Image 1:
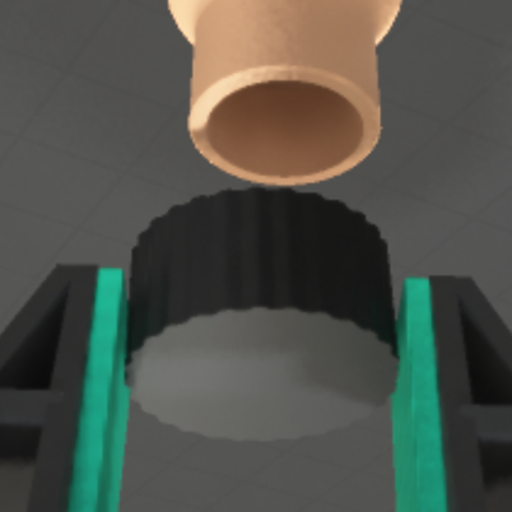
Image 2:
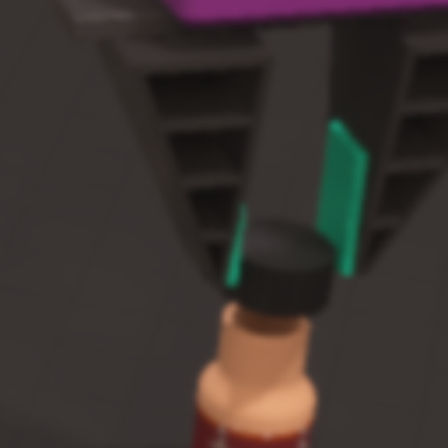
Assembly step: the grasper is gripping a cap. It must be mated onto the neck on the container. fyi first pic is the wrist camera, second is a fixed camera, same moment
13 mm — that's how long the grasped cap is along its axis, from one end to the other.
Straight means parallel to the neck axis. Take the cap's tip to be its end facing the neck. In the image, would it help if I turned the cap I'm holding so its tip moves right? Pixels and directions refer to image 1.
Yes

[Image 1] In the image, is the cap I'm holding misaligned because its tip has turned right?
No

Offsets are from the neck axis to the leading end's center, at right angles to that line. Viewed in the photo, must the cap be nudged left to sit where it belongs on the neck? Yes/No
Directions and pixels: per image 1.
No

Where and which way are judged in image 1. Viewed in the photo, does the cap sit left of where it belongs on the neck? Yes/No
Yes

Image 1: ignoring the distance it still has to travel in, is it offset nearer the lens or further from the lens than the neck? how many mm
further from the lens, 6.4 mm

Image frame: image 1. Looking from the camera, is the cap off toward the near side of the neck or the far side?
Far side

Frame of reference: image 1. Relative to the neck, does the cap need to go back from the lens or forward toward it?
Forward toward the lens, 6.4 mm.
